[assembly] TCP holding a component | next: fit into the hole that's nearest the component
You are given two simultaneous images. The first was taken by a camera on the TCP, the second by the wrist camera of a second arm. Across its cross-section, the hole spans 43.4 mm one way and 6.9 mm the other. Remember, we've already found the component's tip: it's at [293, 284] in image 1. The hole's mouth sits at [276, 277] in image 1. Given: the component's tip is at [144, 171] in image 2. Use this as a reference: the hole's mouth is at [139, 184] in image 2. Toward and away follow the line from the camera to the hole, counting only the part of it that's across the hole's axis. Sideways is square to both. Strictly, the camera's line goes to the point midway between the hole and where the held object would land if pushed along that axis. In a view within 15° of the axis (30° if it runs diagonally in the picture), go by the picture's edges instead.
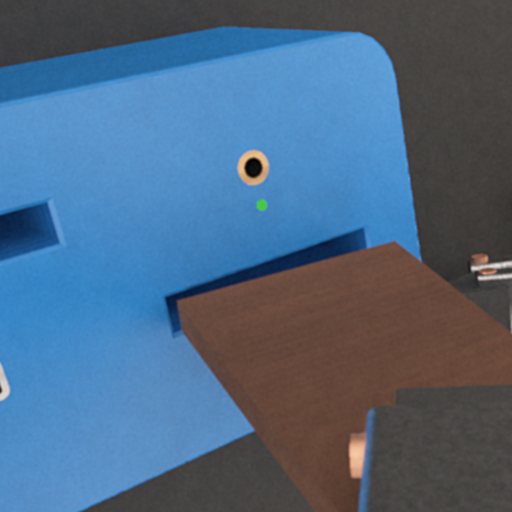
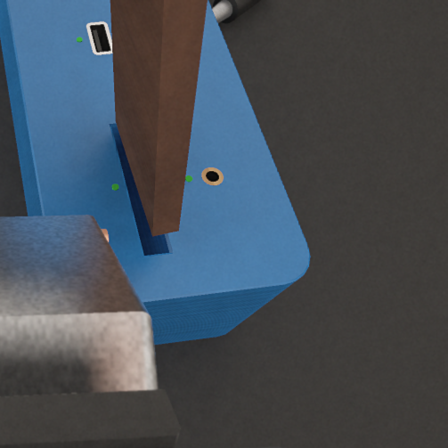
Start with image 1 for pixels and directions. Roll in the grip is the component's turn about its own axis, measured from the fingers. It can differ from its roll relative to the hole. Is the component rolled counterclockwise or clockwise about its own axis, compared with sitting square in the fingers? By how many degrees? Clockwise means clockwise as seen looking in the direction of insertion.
0 degrees

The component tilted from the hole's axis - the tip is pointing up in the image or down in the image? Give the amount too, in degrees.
up, 14 degrees

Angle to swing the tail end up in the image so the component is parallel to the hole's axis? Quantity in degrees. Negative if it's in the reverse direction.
14

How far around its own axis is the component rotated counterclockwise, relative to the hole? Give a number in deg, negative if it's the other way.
0

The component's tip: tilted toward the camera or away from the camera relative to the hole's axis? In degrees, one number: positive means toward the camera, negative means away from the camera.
-2

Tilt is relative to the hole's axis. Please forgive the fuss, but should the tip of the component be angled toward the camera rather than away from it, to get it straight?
Yes
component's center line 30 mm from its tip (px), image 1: [367, 359]
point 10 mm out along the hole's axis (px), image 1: [304, 288]
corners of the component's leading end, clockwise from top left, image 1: [176, 300], [394, 240], [396, 270], [182, 332]
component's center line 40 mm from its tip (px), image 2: [147, 35]
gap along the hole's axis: 6.1 mm
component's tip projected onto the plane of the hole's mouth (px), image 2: [139, 184]
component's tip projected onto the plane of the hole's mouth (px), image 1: [276, 277]
